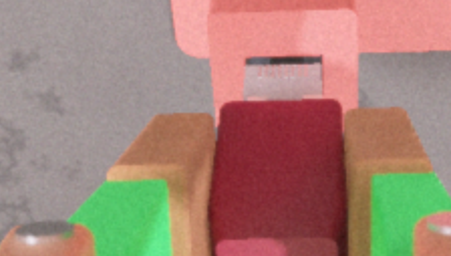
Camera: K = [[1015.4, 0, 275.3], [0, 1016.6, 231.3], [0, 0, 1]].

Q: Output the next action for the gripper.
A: It's lined up and straight, so guide it straight in.
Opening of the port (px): (284, 76)
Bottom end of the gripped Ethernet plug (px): (284, 82)
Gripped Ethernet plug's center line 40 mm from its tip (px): (278, 248)
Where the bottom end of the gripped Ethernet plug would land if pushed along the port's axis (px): (284, 76)
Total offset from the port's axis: 0.0 mm
